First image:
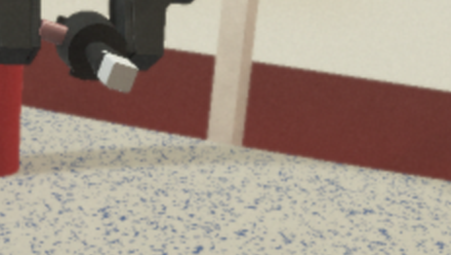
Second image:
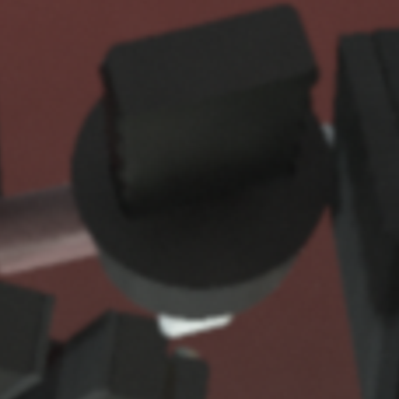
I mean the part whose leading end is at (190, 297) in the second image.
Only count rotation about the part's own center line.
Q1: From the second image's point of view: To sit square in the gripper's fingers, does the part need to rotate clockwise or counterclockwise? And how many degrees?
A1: 15° clockwise
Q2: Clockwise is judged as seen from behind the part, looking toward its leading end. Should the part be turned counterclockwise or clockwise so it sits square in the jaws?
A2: Clockwise
